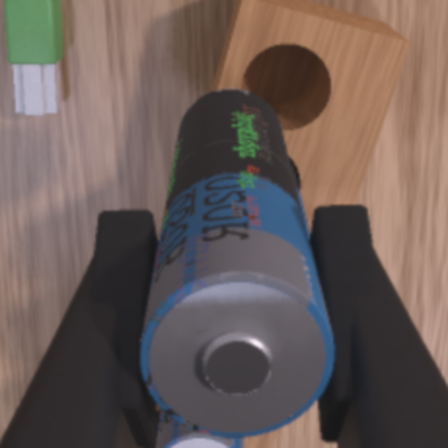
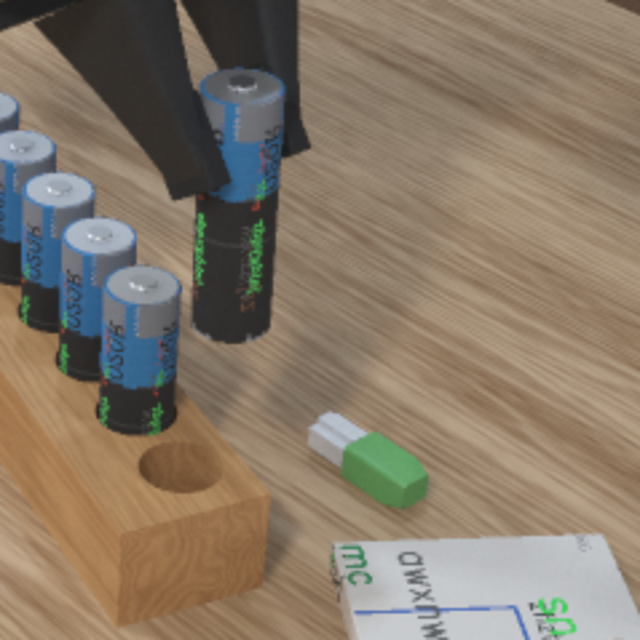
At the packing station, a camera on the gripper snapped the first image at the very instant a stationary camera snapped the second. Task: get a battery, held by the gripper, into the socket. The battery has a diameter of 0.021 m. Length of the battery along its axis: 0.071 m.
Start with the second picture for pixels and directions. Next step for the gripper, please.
Move the battery 11 mm left and 10 mm to the near side. Then push it straight in.
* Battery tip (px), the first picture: [230, 138]
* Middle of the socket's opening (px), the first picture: [286, 87]
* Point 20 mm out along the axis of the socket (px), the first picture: [293, 109]
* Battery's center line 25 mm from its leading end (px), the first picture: [232, 189]
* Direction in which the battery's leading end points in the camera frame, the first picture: [-0.04, -0.29, 0.96]
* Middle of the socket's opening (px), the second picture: [180, 467]
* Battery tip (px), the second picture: [230, 323]
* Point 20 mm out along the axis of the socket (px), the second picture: [184, 407]
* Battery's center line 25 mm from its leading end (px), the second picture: [234, 241]
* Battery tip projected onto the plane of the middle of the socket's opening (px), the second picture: [221, 447]
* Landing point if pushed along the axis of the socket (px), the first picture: [229, 86]

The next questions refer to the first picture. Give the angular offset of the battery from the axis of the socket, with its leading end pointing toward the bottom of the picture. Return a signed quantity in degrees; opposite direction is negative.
-1

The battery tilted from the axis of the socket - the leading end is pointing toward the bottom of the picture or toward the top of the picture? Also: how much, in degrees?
1° up
